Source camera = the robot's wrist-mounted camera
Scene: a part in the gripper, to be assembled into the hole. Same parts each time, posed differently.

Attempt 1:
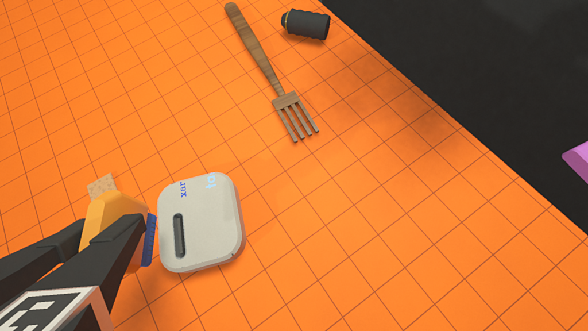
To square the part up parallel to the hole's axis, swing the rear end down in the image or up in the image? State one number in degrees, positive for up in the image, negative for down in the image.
0.0
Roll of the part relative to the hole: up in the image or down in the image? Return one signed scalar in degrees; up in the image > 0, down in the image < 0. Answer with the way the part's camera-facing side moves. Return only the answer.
-9.5
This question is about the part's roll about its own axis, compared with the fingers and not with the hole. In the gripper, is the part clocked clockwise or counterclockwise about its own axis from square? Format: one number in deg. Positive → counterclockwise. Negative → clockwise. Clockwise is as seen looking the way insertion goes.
0.2
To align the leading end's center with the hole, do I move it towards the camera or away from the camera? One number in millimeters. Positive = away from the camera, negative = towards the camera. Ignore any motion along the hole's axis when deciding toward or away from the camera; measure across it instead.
-3.2

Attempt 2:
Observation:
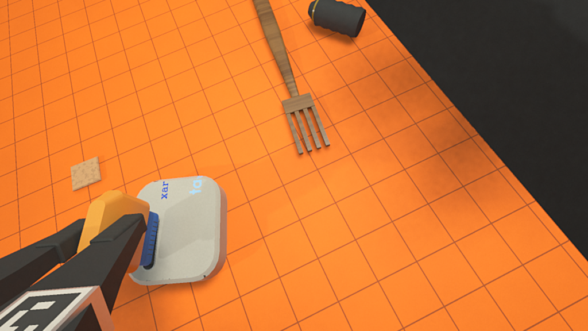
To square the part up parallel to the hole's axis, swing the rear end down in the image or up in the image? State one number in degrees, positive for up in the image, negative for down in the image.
0.0
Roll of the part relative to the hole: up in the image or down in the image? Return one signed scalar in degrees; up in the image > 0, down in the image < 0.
-4.1
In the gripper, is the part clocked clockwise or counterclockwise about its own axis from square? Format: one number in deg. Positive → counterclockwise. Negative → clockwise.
-4.1
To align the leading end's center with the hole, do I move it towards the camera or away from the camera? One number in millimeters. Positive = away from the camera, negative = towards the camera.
1.2

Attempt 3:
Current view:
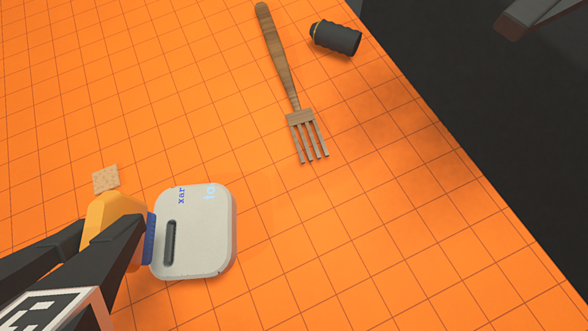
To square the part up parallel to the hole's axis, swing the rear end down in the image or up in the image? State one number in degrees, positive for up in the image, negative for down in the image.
0.0
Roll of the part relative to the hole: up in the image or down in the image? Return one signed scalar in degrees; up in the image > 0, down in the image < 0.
0.0
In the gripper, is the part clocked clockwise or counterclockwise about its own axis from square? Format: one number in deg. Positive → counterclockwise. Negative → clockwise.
0.0
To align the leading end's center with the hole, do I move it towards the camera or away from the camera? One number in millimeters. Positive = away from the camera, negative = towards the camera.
0.0

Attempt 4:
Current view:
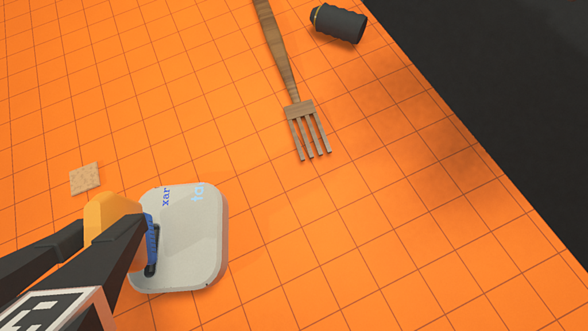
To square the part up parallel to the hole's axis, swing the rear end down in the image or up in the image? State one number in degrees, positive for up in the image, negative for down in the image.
0.0
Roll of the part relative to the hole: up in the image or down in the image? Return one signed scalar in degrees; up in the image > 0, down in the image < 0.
13.1
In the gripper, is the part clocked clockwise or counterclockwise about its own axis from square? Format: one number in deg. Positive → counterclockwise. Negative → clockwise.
13.1
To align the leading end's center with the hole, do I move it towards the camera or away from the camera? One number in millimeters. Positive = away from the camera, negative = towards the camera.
-0.8

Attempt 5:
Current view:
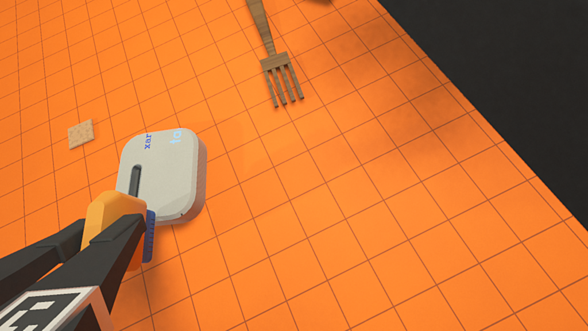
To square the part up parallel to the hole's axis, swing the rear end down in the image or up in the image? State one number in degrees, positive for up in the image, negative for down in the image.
0.6
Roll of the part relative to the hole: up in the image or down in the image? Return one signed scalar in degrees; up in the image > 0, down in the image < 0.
0.0
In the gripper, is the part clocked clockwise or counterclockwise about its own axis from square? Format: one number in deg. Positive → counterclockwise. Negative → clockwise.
0.1
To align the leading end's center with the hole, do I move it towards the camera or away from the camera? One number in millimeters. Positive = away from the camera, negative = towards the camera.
21.6

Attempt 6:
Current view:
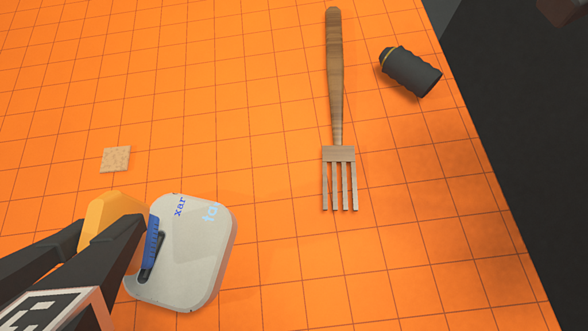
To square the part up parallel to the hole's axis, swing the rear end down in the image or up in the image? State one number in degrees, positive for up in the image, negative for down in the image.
-2.9
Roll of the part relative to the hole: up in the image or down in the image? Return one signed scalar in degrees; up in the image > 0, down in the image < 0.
18.1
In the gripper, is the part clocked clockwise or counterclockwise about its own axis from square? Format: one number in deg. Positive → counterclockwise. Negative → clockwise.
-0.1
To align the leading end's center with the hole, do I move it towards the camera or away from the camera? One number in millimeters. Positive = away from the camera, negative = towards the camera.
1.2

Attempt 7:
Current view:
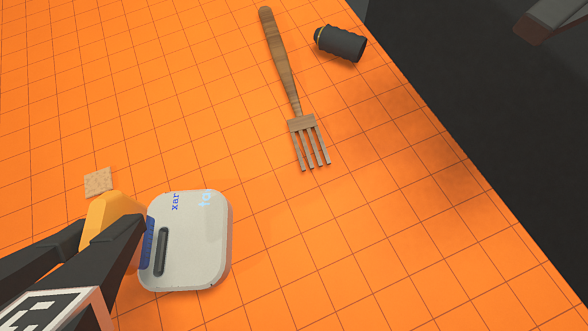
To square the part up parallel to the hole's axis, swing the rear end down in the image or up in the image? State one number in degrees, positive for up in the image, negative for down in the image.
-2.7
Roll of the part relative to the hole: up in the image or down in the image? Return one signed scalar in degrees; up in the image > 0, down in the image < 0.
2.0
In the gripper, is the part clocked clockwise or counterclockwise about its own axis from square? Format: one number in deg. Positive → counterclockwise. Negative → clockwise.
0.8
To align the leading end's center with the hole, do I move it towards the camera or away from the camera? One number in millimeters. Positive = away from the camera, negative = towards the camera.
-0.5

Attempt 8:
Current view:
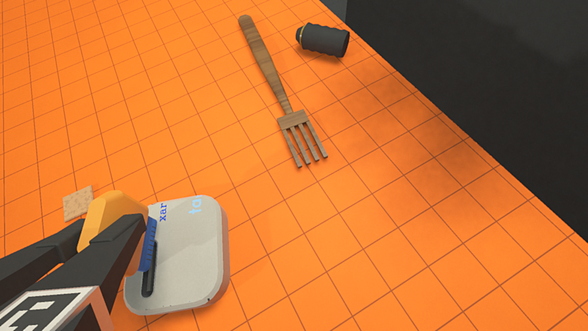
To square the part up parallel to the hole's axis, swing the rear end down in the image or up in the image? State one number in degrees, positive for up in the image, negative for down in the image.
0.2
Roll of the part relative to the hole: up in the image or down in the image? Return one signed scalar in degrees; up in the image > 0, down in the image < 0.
-4.8
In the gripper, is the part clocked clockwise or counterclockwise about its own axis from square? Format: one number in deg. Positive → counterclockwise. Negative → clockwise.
0.0
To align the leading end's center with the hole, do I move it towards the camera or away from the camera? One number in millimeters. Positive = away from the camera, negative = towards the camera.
-4.5
